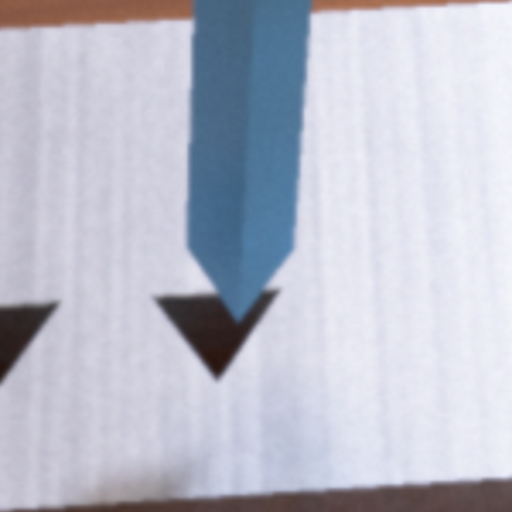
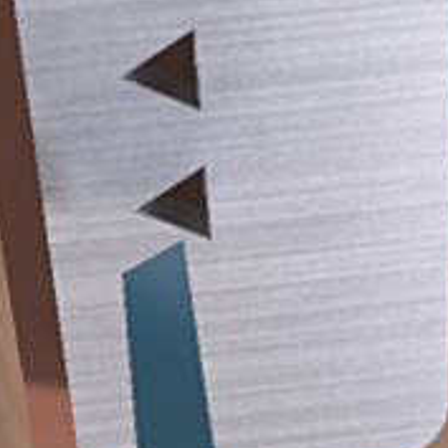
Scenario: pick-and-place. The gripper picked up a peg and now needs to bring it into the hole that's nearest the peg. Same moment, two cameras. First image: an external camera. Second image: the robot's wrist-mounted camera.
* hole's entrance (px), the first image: (216, 322)

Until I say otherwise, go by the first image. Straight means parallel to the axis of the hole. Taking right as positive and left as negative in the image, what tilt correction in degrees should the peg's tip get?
6°

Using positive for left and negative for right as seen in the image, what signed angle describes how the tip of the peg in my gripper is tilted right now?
6°

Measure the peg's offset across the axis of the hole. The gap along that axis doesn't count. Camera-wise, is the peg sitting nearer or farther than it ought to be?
nearer
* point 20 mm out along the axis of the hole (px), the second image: (198, 299)
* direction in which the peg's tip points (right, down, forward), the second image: [-0.11, -0.54, 0.84]
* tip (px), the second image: (163, 270)
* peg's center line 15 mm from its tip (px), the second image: (174, 359)
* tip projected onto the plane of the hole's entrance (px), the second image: (158, 226)
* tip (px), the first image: (239, 272)
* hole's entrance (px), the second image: (183, 205)
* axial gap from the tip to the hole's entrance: 9.8 mm
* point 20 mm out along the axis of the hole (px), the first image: (196, 152)
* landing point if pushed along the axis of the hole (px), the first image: (247, 353)

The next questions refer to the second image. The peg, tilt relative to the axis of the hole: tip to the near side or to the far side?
near side

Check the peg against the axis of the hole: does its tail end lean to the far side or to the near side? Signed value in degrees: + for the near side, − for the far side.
-6

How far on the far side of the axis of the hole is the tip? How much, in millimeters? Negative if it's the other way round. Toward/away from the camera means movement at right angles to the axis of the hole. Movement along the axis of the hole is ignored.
2.2

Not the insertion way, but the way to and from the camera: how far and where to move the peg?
2.2 mm closer to the camera
